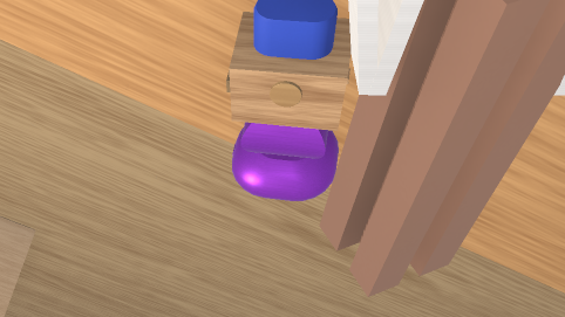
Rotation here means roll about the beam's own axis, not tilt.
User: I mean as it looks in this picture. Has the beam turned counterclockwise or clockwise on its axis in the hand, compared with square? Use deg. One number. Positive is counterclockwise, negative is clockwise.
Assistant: 24

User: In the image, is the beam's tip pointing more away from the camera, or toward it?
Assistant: Away

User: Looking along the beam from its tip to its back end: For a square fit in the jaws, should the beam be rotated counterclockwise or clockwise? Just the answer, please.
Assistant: Counterclockwise
